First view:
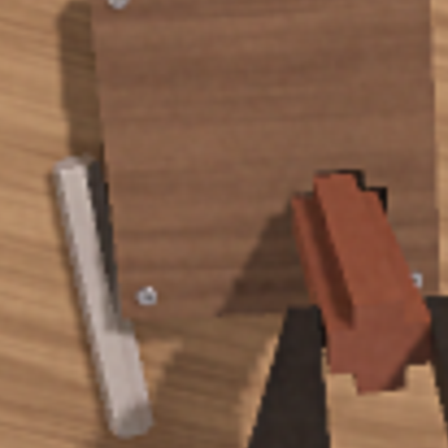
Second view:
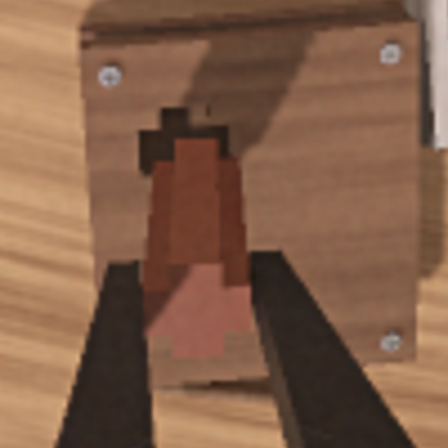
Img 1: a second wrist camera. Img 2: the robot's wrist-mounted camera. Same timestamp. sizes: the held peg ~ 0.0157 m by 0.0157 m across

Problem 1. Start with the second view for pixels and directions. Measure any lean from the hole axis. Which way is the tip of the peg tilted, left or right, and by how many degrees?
Right, 4 degrees
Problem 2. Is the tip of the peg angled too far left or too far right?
Too far right
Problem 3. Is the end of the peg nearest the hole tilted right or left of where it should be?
right
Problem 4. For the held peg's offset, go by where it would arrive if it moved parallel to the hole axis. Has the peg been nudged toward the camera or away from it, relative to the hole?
Away from it
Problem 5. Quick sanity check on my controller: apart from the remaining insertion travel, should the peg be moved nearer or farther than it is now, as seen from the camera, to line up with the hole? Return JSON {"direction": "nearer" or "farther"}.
{"direction": "nearer"}
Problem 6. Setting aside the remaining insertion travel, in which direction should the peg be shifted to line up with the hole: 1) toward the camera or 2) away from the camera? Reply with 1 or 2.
1
